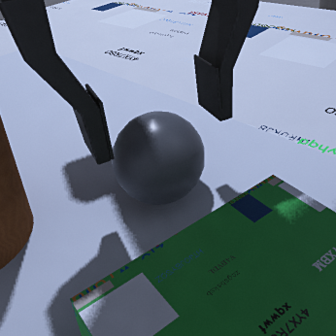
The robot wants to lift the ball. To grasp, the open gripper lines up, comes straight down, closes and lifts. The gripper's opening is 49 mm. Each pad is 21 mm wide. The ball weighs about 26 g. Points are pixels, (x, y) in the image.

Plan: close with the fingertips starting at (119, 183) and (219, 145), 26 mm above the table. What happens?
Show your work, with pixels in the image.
Way in: clear.
The fingers overlap it by 17 mm from their tips.
Width at the pads: 40 mm
Once gripped, the pads press on it about 15° from head-on.
Weight: about 26 g
Center of mass: (158, 157), 12 mm horizontally from the middle of where it's gripped
The pads can hold that.
Answer: It's held firmly, and lifts cleanly.
